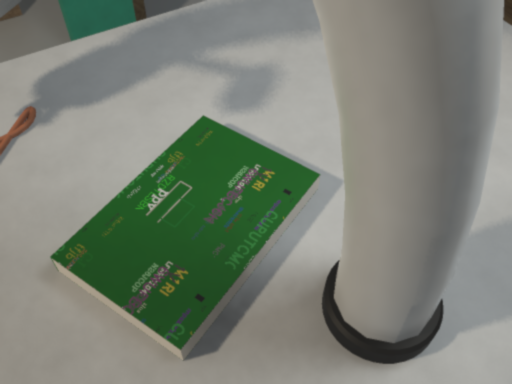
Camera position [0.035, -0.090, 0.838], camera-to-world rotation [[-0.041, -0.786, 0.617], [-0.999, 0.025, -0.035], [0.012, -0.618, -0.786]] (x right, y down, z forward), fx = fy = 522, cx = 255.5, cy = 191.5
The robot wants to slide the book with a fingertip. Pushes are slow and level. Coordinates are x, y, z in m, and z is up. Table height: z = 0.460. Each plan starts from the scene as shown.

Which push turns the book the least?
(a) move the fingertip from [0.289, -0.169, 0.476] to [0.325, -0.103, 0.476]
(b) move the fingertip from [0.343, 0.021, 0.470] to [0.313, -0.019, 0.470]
(b)
